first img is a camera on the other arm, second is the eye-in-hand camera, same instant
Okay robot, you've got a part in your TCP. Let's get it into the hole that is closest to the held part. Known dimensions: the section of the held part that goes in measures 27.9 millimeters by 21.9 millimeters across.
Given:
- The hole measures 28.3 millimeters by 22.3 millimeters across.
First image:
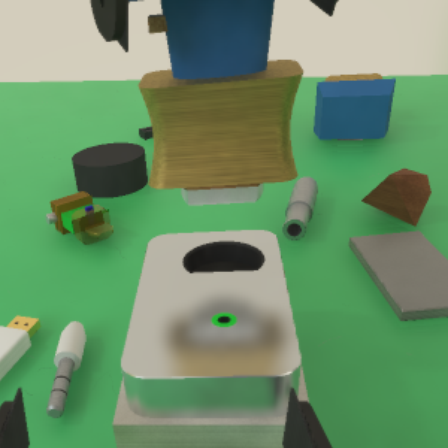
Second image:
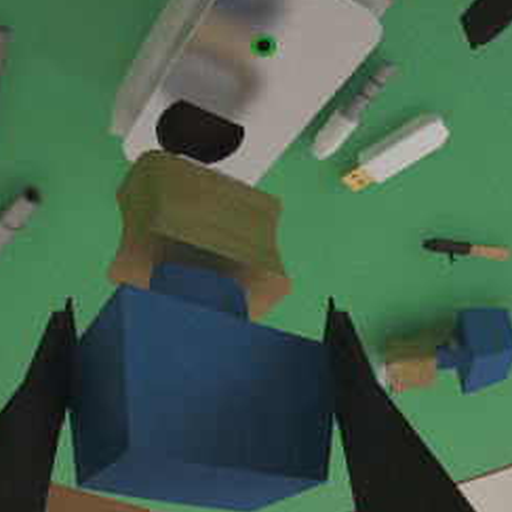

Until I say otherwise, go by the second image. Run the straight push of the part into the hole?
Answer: Yes. It's lined up and straight, so slide it straight in.
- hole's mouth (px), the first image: x=223, y=259
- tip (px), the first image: x=222, y=195
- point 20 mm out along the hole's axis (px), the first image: x=222, y=208
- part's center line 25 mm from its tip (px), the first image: x=220, y=119
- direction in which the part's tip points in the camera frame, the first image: [0.10, 0.81, 0.58]
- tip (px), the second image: x=199, y=182
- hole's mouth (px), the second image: x=200, y=132
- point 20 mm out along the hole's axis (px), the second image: x=200, y=171
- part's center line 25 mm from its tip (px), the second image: x=200, y=244
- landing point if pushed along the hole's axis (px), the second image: x=199, y=131
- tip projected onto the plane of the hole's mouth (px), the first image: x=223, y=259
